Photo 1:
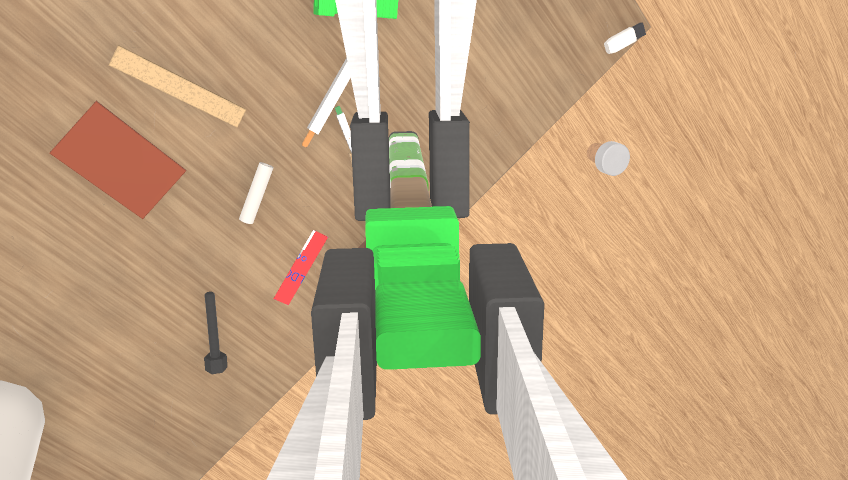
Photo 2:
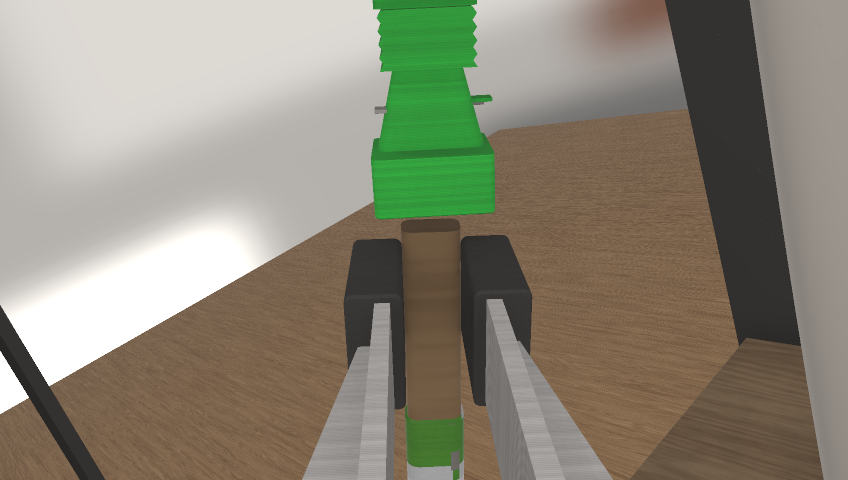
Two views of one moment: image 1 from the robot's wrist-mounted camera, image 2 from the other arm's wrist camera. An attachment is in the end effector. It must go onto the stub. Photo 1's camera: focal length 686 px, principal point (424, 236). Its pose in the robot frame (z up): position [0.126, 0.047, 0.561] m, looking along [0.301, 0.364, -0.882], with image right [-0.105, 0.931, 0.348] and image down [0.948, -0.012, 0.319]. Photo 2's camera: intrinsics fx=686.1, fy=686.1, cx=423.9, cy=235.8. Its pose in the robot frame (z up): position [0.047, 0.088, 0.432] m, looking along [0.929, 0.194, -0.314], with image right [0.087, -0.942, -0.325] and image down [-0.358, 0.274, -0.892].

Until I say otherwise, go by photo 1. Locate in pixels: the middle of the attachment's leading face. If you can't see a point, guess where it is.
(410, 241)
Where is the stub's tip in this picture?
(412, 228)
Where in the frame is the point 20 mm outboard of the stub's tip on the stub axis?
(415, 251)
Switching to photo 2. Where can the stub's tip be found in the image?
(430, 225)
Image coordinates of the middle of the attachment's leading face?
(433, 201)
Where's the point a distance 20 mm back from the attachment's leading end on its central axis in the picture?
(429, 107)
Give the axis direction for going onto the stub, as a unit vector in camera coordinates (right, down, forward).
[0.02, 0.93, 0.36]
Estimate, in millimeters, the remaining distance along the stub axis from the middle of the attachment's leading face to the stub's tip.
4 mm
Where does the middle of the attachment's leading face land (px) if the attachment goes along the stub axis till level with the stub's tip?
(433, 221)
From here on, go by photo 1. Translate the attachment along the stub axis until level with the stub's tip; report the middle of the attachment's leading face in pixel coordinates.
(410, 236)
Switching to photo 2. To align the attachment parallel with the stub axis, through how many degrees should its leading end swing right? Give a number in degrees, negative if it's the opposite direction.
-1
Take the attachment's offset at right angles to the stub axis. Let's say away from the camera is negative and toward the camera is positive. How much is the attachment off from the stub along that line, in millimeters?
-3 mm
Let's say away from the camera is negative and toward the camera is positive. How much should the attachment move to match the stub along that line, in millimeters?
+3 mm
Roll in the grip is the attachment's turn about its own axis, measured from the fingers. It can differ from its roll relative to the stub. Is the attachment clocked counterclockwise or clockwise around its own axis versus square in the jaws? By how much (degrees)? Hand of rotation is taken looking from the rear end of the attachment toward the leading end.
0°
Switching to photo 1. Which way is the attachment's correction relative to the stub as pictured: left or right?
Right
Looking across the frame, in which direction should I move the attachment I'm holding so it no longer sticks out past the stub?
To the right.
